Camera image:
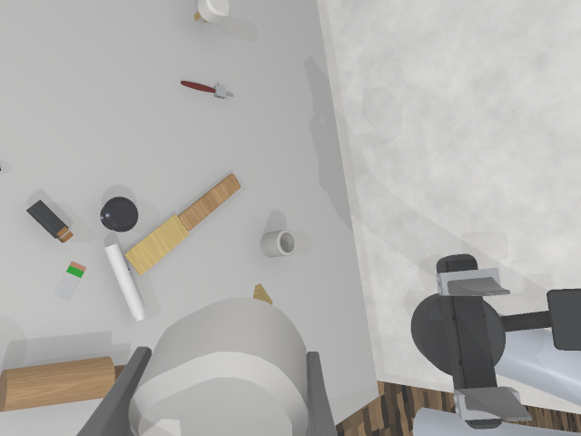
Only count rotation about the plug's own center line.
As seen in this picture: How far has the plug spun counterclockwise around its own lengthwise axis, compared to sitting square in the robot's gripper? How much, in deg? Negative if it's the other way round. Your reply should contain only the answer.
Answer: 31.4
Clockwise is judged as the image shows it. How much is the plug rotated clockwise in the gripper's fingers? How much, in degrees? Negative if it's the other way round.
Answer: -31.4
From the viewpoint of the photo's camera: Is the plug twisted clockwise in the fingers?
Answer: no
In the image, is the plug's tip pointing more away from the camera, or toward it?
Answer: away
